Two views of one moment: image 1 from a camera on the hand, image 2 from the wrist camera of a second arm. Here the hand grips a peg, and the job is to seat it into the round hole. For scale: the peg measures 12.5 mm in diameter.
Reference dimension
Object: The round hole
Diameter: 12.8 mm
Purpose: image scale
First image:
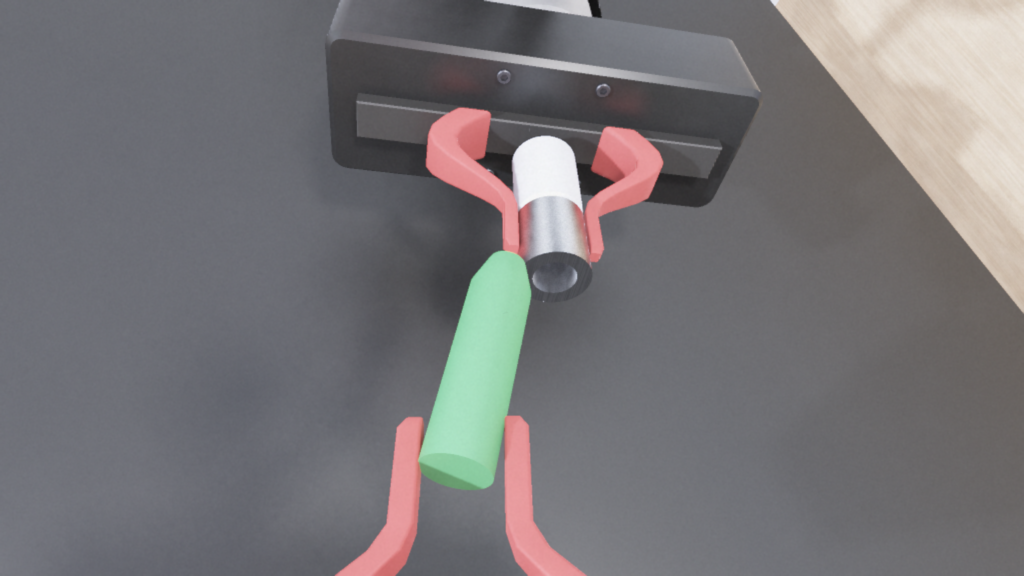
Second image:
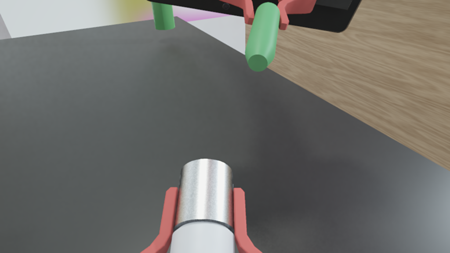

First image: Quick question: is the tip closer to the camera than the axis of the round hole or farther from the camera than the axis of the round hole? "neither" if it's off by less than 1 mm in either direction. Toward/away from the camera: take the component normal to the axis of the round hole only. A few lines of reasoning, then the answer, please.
The first image: tip at [507, 264], round hole at [554, 278]
The second image: tip at [257, 63], round hole at [206, 174]
Let g be the gap along the axis, d the offset away from the first image's camera, and s the offset to the right in the first image
s ≈ -11.4 mm
In the first image it looks -3.9 mm out along the axis: 0.74 g + 0.68 d + 0.03 s = -3.9
In the second image it looks 44.4 mm out along the axis: 0.84 g - 0.53 d + 0.1 s = 44.4
Solving: g = 30.2 mm, d = -38.1 mm
So: Closer
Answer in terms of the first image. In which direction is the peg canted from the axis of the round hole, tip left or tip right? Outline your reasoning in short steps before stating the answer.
Tip at [507, 264]
30 mm back along its center line: [477, 383]
If it were straight, that would be at [510, 385]
The difference has a component of 32.9 px left
At about 5.59 px/mm, that's 32.9 / 5.59 = 5.9 mm
Its rear end leans asin(5.9 / 30) = 11° that way, so its tip points right
So: Right
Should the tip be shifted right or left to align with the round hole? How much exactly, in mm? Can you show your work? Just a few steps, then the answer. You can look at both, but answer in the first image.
Tip at [507, 264], round hole at [554, 278]
Gap along the axis ≈ 30.0 mm
Pushed straight in, it lands at [504, 175]
Its miss has a component of 42.8 px left
Scale that way ≈ 3.77 px/mm
Offset = 42.8 / 3.77 = 11.4 mm
So: Right, 11.4 mm
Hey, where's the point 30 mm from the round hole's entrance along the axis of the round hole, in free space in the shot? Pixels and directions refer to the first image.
[563, 364]
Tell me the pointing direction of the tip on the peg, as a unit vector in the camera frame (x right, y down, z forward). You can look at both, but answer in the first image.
[0.17, -0.73, 0.66]
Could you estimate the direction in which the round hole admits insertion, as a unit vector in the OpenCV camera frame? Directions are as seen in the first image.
[-0.03, -0.74, 0.67]
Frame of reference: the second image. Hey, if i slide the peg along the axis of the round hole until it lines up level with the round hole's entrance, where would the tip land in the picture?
[265, 116]
